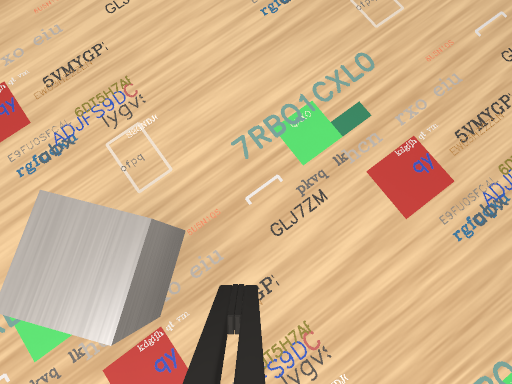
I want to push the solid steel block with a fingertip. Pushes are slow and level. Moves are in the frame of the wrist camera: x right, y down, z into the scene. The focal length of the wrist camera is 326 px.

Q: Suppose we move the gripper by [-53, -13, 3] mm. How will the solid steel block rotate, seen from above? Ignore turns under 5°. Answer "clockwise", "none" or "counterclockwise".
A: none

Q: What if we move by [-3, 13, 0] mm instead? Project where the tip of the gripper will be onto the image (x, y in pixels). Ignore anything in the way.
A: [233, 320]
